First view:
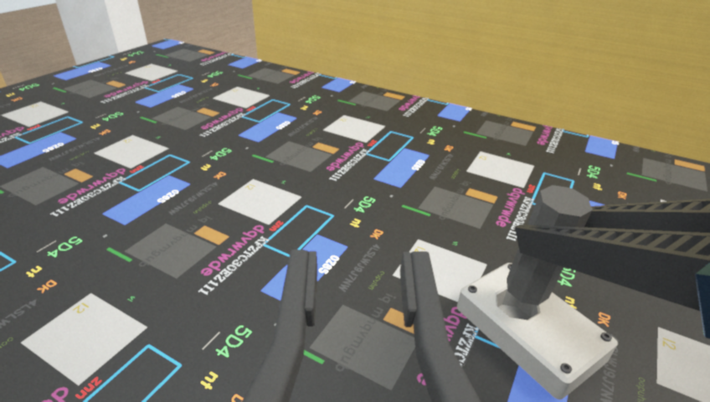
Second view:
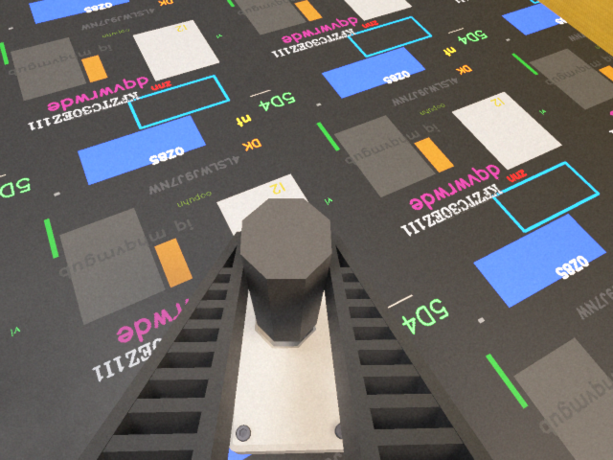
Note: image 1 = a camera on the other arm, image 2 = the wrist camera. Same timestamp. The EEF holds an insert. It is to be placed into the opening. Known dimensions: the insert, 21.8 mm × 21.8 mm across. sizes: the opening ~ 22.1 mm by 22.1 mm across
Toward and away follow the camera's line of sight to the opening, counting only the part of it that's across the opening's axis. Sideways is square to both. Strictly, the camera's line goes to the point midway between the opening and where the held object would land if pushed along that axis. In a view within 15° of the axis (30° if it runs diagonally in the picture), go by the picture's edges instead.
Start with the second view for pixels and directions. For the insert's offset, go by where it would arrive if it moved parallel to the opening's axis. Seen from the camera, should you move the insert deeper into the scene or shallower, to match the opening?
Deeper
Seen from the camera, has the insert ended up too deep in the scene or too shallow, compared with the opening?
Too shallow
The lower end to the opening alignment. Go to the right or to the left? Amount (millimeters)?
0.6 mm left
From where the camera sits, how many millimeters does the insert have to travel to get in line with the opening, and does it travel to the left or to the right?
0.6 mm, to the left
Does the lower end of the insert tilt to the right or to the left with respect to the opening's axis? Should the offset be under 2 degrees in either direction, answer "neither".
neither
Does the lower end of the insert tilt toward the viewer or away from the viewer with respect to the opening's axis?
Away
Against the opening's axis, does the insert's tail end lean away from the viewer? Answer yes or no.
No
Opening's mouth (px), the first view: (517, 302)
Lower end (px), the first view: (527, 288)
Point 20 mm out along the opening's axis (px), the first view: (525, 277)
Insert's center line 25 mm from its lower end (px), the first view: (541, 256)
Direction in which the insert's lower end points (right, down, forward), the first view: [-0.05, 0.79, 0.62]
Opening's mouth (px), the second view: (285, 318)
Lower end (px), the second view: (287, 312)
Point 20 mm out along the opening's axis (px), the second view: (285, 299)
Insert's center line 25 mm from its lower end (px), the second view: (286, 288)
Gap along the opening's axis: 13.1 mm
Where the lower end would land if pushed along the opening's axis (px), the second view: (287, 323)
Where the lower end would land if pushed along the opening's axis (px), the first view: (521, 304)
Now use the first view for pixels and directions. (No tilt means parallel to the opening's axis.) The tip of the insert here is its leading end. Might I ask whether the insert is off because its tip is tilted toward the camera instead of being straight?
No
